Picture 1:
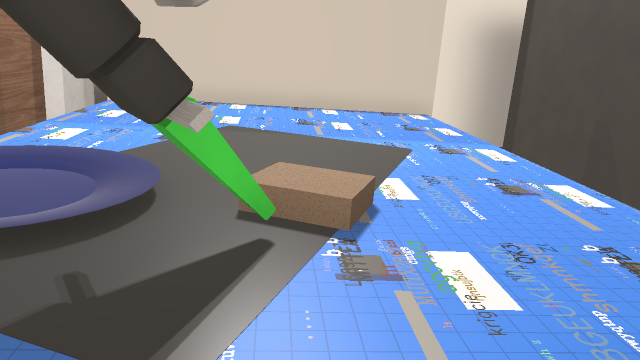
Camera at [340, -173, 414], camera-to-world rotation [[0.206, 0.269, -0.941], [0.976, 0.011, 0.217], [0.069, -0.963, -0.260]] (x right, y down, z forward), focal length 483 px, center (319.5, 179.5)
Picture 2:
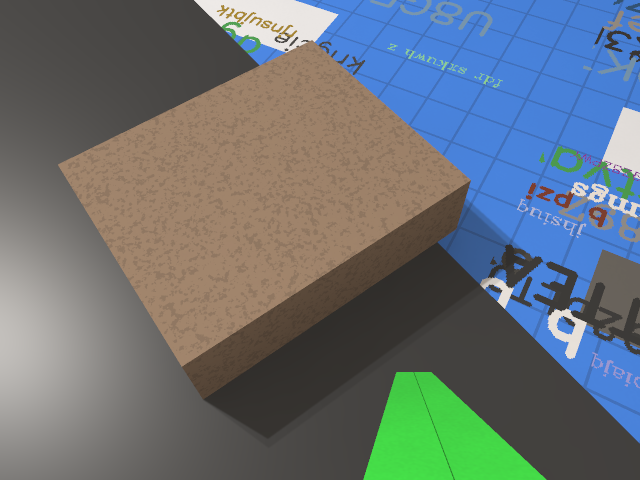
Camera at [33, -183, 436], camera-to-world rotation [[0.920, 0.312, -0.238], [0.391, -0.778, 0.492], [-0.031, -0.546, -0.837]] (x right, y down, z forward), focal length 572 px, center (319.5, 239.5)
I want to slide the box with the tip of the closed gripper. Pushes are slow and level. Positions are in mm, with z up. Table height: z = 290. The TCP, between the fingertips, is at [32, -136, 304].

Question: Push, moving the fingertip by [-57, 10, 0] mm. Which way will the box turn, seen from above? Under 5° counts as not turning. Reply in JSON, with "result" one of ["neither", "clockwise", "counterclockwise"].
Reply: {"result": "clockwise"}
